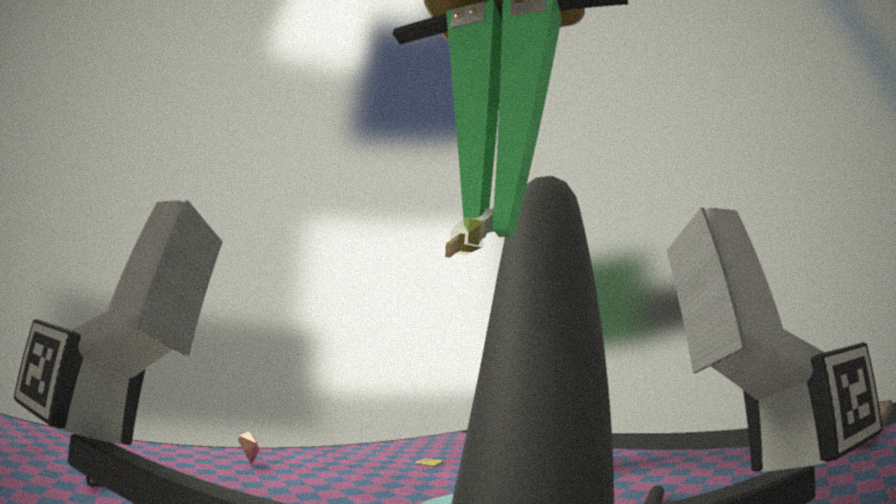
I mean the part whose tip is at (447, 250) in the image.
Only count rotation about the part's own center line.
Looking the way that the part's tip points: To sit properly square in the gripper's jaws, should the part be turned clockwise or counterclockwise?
clockwise
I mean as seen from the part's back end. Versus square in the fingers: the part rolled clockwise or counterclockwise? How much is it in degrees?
counterclockwise, 12 deg
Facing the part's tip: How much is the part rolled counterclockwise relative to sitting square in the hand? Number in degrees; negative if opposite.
-12
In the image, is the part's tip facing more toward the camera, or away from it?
toward
